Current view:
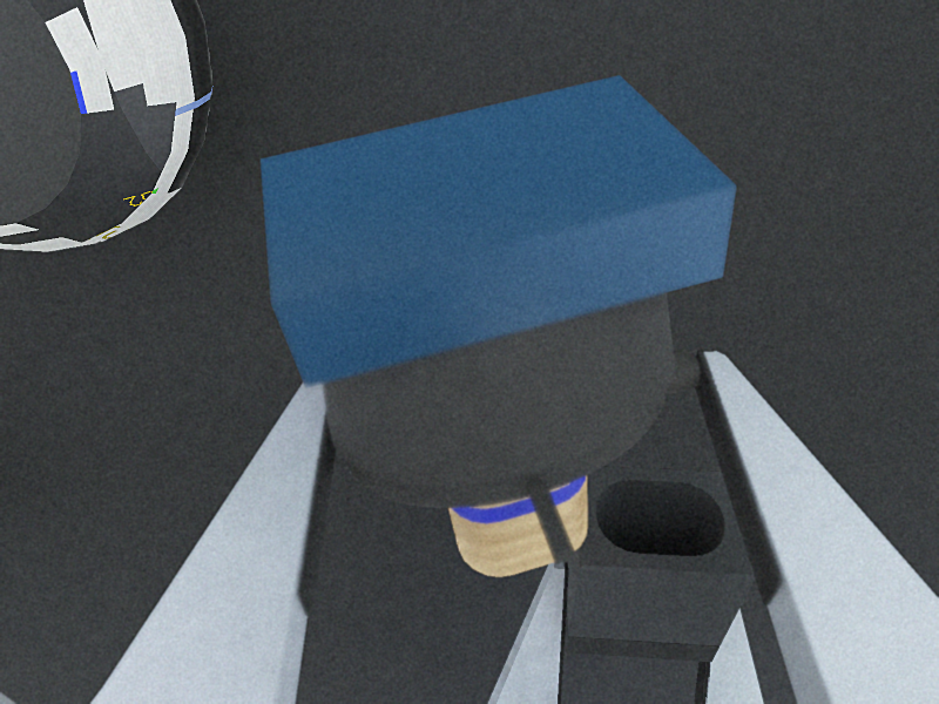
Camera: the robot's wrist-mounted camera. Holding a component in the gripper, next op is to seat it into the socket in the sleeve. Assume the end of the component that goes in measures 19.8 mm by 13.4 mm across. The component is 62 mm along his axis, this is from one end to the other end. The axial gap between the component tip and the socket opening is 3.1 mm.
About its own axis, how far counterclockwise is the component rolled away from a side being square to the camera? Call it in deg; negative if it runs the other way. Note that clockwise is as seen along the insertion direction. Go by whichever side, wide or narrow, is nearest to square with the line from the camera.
+10.5
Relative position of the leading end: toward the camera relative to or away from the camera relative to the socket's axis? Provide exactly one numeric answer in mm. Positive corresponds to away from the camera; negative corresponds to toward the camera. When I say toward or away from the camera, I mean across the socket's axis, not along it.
-10.2
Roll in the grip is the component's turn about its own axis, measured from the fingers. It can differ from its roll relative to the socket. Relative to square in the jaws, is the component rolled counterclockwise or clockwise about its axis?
counterclockwise
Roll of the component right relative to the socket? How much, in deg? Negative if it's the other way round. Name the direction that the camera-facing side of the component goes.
+18.5
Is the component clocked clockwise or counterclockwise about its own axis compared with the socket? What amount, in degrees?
counterclockwise, 18.5°
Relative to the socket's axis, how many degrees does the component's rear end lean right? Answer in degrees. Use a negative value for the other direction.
-5.8
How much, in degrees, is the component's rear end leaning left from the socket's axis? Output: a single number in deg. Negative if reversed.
+5.8
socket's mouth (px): [659, 516]
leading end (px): [522, 531]
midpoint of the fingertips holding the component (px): [518, 366]
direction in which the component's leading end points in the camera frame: [0.12, 0.72, 0.69]
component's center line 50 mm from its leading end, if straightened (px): [536, 270]
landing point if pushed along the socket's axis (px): [521, 542]
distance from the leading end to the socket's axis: 22.6 mm
